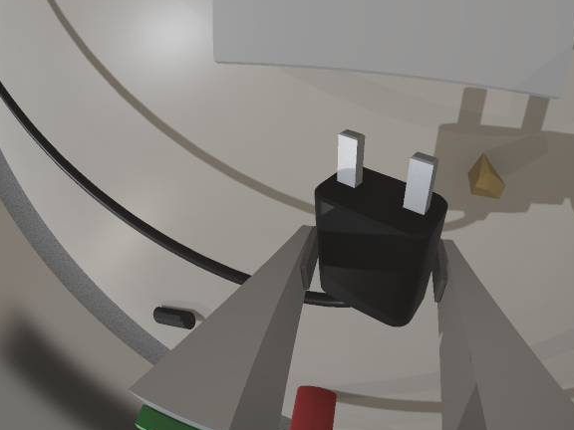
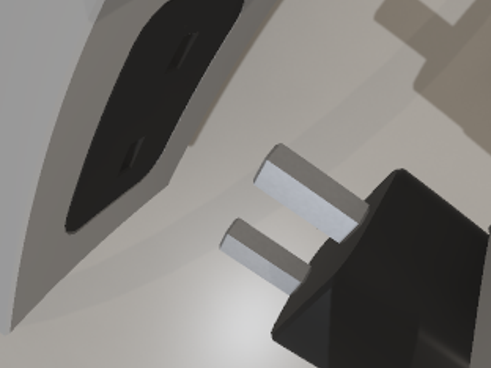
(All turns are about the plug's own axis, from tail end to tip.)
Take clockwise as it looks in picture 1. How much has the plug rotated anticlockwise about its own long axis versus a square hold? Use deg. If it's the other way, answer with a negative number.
-25.7
